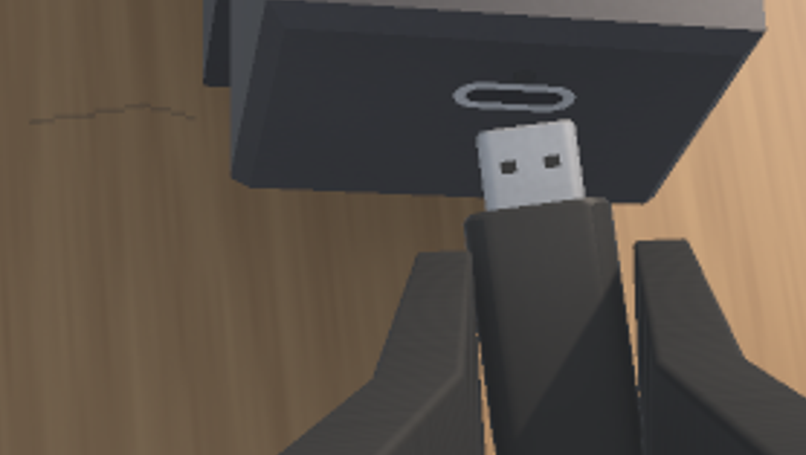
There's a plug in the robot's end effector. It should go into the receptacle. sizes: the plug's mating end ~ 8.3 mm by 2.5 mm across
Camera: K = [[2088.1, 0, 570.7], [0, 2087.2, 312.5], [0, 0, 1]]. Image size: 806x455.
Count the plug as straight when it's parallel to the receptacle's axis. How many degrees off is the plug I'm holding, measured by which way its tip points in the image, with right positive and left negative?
-5.0°

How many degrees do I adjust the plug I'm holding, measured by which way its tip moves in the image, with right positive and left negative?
5.0°

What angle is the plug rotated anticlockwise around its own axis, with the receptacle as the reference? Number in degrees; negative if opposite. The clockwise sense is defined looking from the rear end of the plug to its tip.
14.0

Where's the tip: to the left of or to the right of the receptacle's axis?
right

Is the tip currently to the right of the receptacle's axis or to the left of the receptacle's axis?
right

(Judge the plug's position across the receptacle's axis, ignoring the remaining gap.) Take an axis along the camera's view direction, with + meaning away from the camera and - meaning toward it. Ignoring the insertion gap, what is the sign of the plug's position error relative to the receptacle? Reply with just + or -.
-

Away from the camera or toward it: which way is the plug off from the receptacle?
toward

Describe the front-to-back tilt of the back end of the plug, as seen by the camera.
Leaning away from the camera

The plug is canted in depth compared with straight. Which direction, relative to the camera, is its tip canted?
Toward the camera

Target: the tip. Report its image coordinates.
(525, 127)

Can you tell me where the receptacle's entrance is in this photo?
(514, 96)

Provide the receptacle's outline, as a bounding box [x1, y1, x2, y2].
[465, 87, 563, 105]

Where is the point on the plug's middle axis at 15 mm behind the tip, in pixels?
(549, 304)

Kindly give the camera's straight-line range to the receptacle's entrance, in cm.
18.1 cm

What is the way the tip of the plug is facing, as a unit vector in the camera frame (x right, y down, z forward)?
[-0.14, -0.99, 0.06]

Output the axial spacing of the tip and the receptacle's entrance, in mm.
5

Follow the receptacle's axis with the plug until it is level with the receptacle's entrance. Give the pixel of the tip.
(522, 74)
